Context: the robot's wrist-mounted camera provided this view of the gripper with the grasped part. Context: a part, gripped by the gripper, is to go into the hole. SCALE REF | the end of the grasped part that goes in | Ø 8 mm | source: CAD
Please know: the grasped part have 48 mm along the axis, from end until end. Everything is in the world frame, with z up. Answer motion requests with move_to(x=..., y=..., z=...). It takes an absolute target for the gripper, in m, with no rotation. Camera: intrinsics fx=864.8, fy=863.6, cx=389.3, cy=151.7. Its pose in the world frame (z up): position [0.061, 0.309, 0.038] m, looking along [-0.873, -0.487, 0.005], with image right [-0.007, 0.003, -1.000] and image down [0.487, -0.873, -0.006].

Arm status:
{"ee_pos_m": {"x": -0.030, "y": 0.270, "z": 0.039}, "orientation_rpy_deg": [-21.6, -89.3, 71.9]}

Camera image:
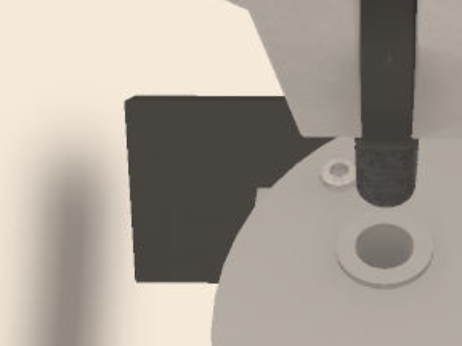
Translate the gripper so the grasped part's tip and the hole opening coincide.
move_to(x=-0.039, y=0.254, z=0.039)
